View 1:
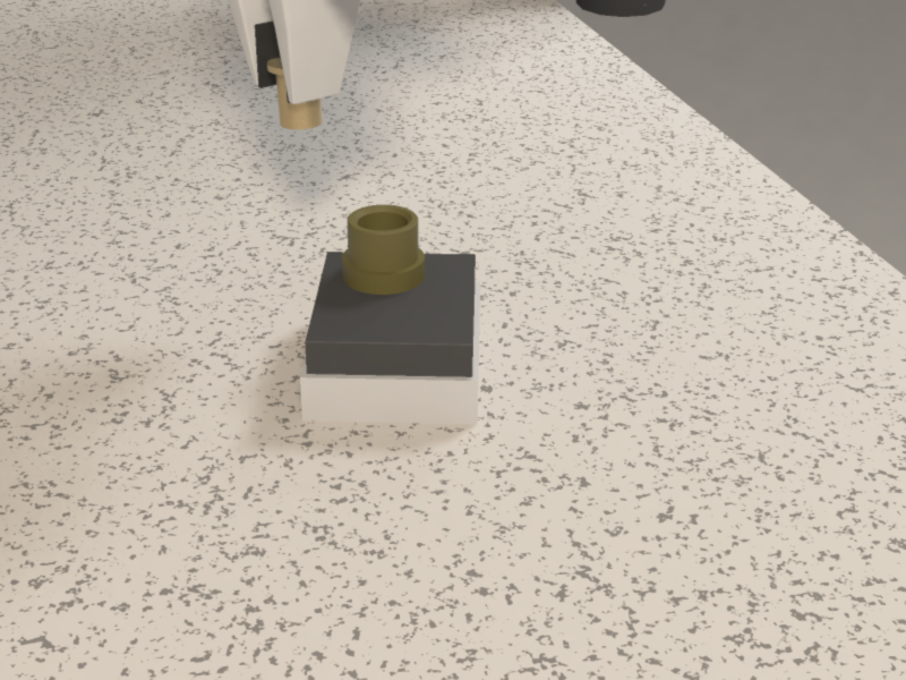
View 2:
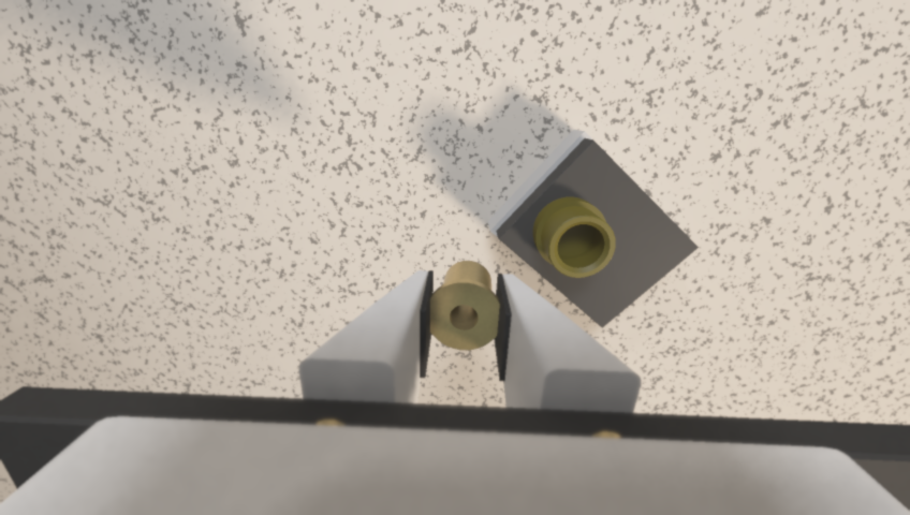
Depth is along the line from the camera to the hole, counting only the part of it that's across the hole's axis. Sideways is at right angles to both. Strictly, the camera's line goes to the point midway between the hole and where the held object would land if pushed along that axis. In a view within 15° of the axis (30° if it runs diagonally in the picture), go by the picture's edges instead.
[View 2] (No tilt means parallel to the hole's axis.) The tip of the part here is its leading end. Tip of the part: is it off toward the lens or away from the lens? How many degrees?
Away from the lens, 2°

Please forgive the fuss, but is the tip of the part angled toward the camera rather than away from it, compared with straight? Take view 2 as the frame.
No

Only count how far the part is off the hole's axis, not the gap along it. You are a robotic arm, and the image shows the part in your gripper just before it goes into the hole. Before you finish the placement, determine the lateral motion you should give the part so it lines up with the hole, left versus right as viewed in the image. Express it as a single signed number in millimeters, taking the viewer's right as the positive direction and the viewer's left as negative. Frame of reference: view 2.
+38.1 mm

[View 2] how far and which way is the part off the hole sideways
38.1 mm left

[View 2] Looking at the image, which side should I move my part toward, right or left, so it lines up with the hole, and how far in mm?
Right, 38.1 mm

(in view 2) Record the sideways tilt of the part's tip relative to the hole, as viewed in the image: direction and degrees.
Right, 3°

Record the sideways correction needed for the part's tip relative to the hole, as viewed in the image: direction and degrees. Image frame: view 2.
Left, 3°
